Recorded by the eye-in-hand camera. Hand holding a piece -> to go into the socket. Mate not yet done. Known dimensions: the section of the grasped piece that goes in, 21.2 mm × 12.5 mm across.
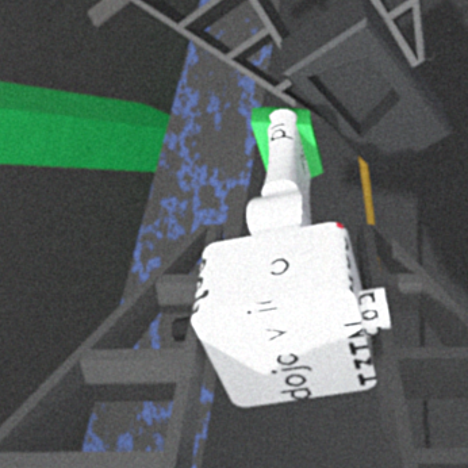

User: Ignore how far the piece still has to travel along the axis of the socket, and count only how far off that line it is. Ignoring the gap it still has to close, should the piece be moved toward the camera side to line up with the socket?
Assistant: Yes
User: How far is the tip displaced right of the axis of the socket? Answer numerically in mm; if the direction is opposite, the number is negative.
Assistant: -18.2
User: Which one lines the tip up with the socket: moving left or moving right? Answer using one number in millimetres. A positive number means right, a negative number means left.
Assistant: 18.2
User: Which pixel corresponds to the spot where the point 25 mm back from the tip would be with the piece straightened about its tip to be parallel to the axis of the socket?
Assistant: (295, 207)
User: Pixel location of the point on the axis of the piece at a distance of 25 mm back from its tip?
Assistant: (289, 201)
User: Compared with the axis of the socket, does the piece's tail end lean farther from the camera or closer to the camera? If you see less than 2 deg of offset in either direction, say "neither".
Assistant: closer
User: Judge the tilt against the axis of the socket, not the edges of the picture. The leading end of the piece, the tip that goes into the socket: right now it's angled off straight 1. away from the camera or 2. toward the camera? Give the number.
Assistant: 1
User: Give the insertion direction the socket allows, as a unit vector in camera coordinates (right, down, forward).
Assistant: [-0.07, -0.58, 0.81]
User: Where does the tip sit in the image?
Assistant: (290, 131)
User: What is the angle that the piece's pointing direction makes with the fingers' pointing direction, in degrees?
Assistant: 0
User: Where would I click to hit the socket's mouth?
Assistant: (359, 93)
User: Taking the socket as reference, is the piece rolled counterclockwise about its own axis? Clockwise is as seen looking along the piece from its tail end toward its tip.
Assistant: no
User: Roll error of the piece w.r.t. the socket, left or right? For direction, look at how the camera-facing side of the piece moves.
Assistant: right
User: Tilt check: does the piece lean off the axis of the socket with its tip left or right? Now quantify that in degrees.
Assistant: 2 deg right
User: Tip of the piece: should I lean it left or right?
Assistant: Left.
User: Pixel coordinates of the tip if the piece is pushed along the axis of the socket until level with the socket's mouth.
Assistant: (288, 113)
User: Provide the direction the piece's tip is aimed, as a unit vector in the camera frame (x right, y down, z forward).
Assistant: [-0.02, -0.53, 0.85]
